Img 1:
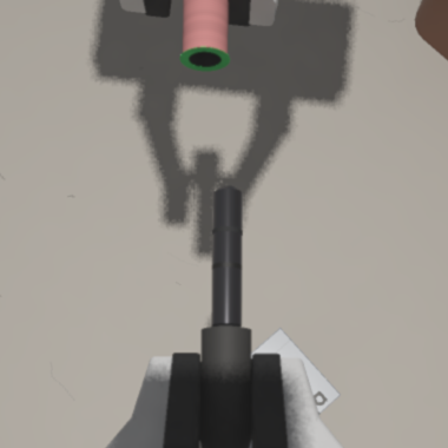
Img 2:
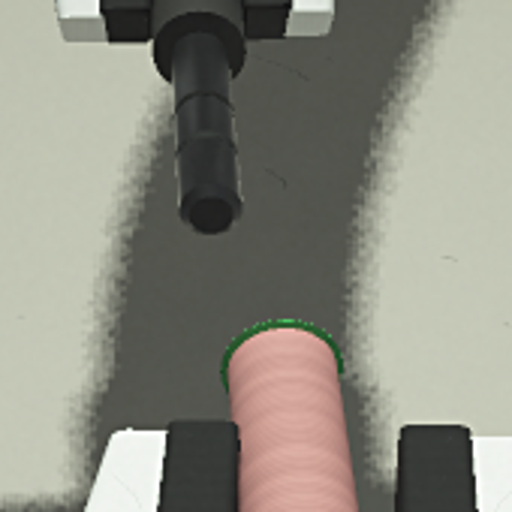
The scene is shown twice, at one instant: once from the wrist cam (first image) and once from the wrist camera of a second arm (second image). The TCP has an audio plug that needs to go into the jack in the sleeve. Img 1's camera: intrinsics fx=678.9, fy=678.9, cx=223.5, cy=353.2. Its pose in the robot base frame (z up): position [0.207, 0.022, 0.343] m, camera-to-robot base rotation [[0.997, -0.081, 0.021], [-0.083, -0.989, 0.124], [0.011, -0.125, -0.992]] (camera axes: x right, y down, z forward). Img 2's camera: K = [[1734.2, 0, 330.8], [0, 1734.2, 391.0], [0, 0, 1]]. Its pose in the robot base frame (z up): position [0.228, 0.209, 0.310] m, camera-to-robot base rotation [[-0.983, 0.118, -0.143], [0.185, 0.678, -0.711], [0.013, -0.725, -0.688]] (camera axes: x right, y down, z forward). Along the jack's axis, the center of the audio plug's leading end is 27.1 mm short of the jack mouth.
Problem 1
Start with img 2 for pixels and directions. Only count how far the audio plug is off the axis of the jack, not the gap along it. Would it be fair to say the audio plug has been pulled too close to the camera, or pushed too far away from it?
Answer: pushed
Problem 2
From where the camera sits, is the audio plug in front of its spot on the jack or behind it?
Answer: behind
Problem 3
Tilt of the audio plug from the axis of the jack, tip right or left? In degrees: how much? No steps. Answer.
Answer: 0°
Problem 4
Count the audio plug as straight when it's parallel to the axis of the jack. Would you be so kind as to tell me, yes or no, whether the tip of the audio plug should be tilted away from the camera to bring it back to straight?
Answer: No
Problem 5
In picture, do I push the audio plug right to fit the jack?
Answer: Yes
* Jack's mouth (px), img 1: [205, 59]
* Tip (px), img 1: [227, 189]
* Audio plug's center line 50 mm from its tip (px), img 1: [225, 427]
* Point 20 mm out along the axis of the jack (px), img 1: [203, 152]
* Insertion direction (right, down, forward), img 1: [0.01, -1.00, 0.05]
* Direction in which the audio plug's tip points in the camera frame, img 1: [0.01, -0.99, 0.11]
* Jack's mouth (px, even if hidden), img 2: [282, 369]
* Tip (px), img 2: [211, 215]
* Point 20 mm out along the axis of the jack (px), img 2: [267, 239]
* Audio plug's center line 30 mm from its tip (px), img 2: [199, 52]
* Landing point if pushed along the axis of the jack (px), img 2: [223, 388]
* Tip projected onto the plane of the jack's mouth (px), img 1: [229, 63]
